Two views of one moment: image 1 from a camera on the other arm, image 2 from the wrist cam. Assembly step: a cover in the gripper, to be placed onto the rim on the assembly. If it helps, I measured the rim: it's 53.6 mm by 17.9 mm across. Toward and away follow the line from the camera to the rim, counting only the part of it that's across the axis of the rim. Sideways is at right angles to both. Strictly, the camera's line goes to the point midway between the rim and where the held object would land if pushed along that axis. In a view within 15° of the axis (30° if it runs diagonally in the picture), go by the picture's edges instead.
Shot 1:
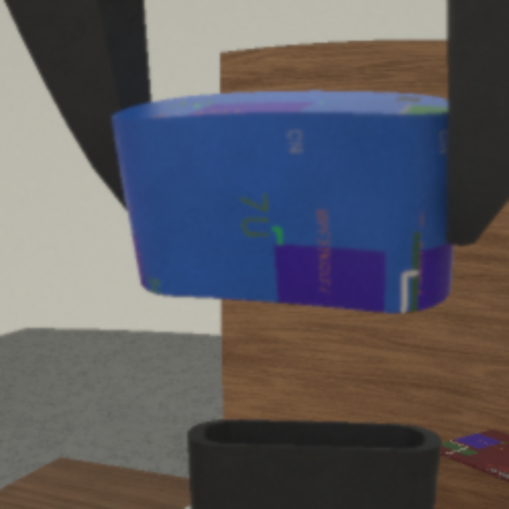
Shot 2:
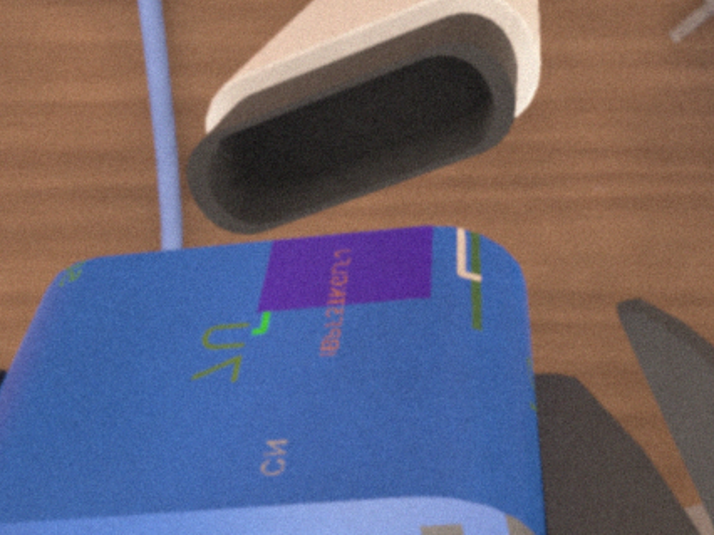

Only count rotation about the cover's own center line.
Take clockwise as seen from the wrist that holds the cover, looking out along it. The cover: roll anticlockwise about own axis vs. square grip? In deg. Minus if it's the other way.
+8
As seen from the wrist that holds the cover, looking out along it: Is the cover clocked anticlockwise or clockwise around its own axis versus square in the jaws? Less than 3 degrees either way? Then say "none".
anticlockwise
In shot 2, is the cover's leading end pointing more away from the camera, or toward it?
away
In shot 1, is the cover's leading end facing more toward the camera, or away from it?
away
